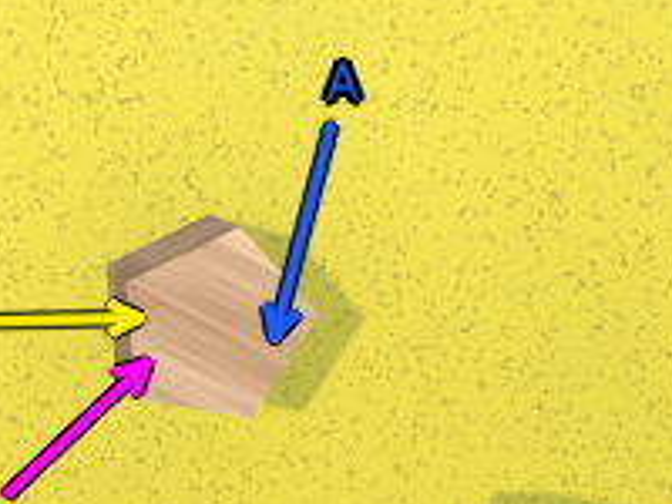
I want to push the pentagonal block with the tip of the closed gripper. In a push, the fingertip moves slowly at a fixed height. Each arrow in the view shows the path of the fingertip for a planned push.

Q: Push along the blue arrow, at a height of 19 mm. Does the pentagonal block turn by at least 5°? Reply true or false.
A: true
